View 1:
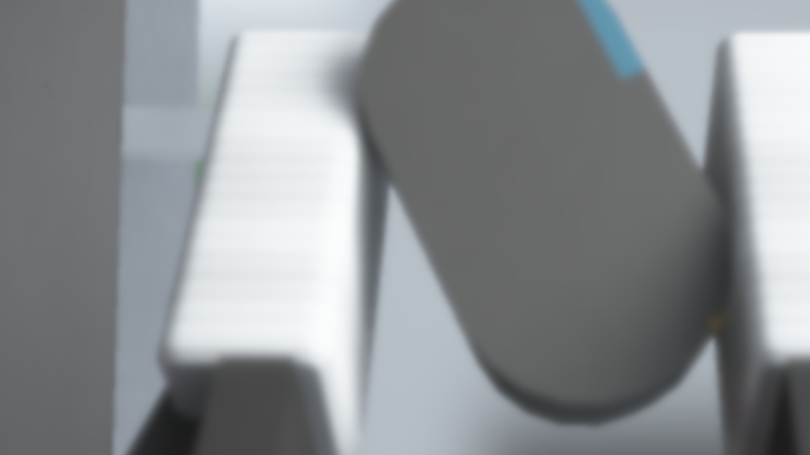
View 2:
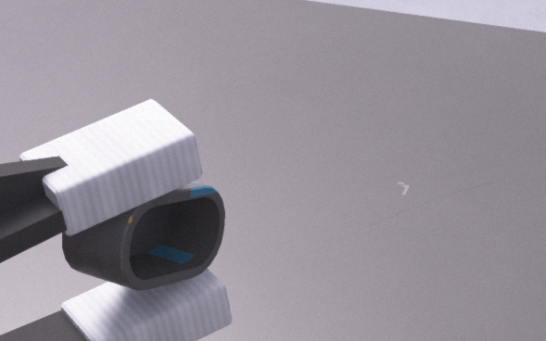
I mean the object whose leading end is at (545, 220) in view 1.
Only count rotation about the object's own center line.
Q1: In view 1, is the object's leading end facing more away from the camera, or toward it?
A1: Away

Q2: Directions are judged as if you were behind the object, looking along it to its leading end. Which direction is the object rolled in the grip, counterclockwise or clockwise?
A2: Counterclockwise
